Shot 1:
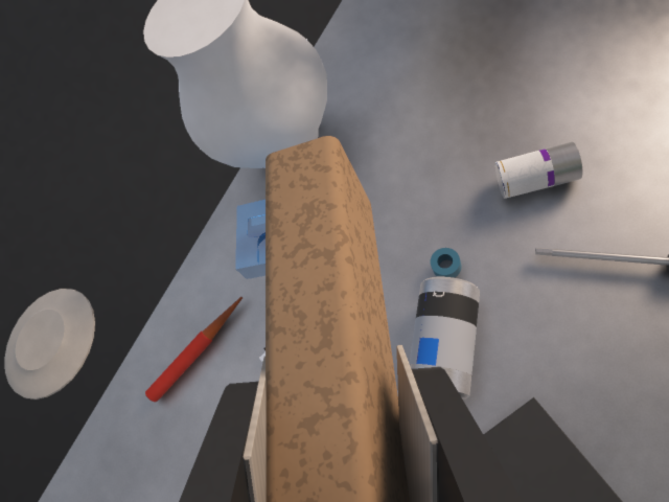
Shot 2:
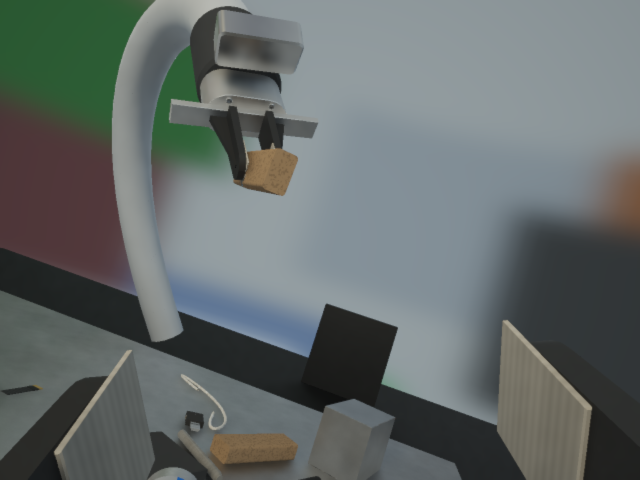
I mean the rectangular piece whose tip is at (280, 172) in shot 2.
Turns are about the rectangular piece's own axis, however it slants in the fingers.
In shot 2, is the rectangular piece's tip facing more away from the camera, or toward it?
Toward

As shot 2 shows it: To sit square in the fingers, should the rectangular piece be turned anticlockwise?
Yes

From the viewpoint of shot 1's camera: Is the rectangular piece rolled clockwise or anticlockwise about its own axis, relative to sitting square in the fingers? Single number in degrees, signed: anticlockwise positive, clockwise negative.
18
